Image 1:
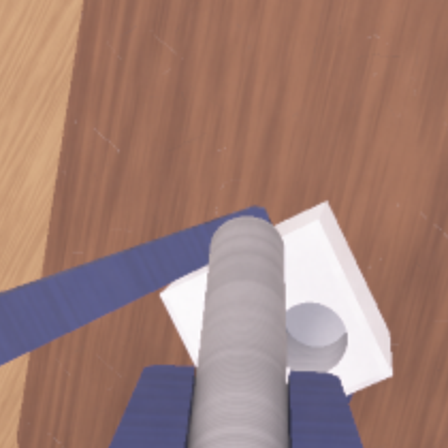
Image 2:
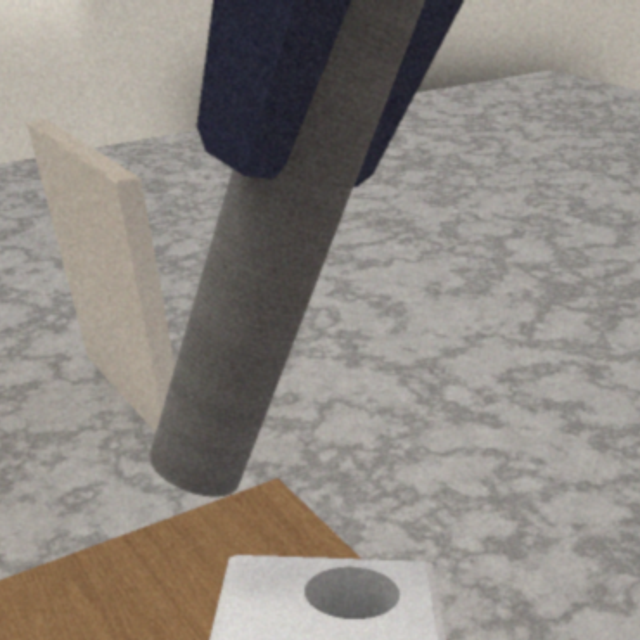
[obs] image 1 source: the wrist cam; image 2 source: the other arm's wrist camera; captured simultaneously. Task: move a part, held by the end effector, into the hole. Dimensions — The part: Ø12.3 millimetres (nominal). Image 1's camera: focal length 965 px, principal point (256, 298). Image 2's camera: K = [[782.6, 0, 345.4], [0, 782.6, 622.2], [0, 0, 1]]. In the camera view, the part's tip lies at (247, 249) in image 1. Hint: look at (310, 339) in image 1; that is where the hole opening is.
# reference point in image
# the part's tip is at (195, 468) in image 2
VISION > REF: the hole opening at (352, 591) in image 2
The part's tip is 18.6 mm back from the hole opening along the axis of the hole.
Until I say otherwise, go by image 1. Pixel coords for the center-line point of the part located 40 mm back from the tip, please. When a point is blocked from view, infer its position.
(240, 399)
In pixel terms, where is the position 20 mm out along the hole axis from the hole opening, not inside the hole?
(302, 368)
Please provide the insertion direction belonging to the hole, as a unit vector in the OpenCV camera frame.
[0.12, -0.20, 0.97]
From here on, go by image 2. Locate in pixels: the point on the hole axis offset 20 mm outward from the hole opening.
(358, 465)
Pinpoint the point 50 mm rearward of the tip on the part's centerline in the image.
(341, 35)
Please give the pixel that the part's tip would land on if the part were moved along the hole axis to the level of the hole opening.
(204, 586)
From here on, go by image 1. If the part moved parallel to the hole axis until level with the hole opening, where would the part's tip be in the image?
(260, 234)
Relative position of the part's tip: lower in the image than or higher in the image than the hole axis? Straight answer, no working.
higher
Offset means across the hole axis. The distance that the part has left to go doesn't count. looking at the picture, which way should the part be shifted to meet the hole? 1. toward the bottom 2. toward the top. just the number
1
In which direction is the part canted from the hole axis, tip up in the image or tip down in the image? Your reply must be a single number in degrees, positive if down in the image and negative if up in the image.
-20
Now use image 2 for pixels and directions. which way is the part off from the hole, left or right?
left
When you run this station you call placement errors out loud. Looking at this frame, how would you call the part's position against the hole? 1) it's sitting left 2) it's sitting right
1
